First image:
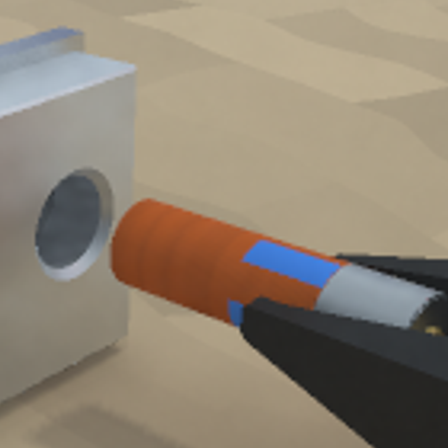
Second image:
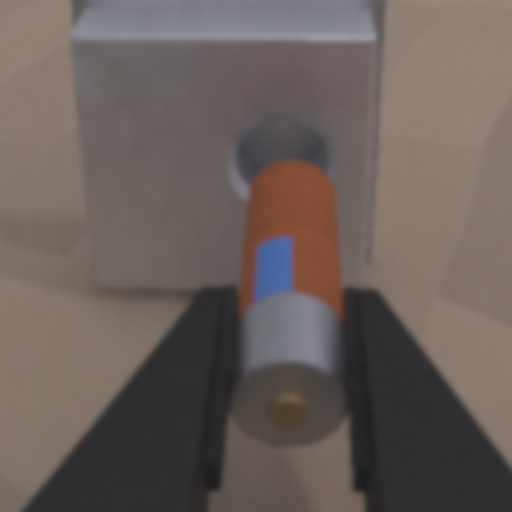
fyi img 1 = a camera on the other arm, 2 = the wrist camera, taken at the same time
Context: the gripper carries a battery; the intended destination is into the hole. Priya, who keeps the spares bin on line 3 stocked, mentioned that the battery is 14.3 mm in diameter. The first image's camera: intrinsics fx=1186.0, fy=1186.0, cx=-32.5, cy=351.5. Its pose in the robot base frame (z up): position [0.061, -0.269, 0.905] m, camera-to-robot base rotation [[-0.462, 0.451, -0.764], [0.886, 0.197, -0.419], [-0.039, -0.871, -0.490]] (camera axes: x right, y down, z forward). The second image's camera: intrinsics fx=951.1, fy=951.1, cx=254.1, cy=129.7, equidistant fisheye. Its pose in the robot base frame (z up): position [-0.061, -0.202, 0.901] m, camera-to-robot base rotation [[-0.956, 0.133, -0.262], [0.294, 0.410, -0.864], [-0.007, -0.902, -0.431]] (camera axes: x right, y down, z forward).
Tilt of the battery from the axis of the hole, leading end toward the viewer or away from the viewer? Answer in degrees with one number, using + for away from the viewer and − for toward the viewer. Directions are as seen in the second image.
0
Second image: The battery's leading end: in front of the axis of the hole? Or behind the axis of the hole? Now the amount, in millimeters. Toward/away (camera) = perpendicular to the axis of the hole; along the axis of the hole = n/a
0 mm
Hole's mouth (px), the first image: (75,225)
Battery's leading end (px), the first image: (137,241)
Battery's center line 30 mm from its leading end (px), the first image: (296,297)
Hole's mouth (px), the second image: (282,164)
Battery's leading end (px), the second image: (291,198)
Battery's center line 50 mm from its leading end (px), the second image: (288,407)
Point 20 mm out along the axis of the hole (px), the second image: (280,224)
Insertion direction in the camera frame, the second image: [0.04, -0.43, 0.90]
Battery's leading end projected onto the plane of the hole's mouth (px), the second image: (292,164)
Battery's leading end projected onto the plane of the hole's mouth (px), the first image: (82,221)
